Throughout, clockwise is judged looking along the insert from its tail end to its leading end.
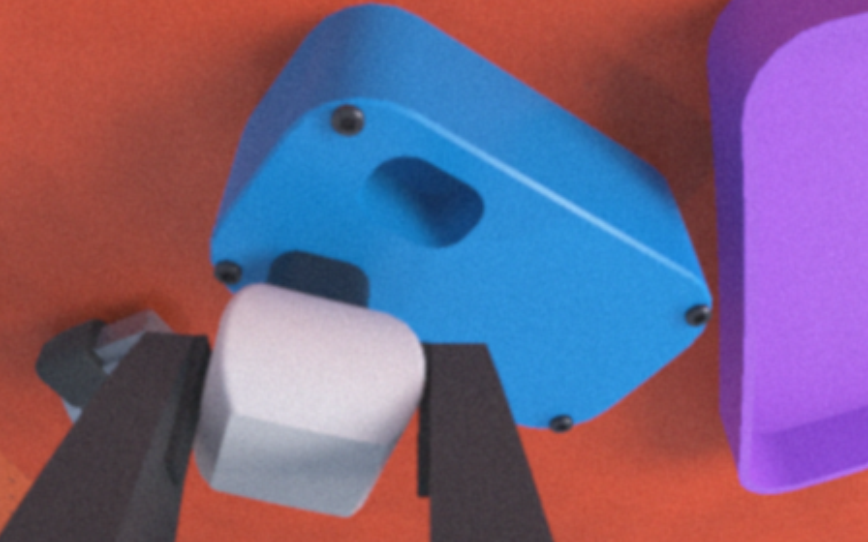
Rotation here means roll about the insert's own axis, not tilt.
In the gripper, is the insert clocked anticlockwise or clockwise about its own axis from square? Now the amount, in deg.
Clockwise, 19°
